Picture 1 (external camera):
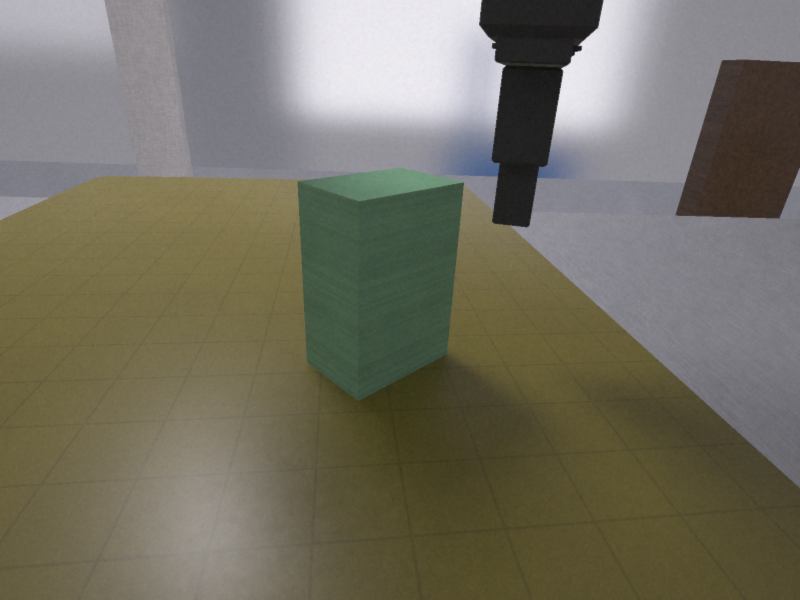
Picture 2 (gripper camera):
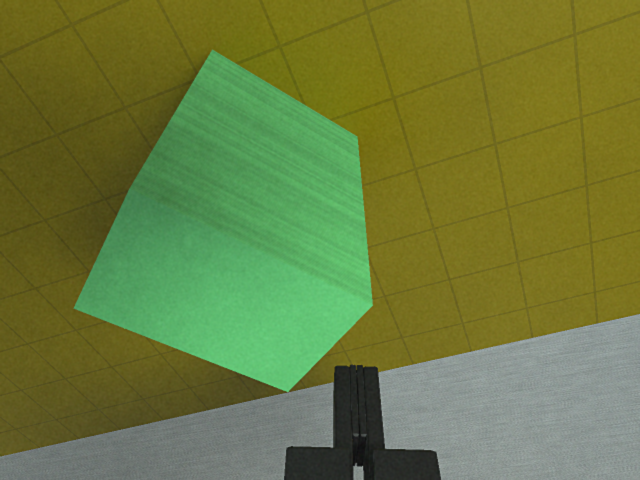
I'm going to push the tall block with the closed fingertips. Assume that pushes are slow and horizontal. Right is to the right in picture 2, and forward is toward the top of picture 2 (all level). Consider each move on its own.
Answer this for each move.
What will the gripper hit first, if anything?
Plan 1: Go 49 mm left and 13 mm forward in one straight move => Nothing
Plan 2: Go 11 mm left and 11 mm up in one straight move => Nothing
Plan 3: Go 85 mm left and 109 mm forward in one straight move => The tall block
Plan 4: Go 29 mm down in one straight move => Nothing
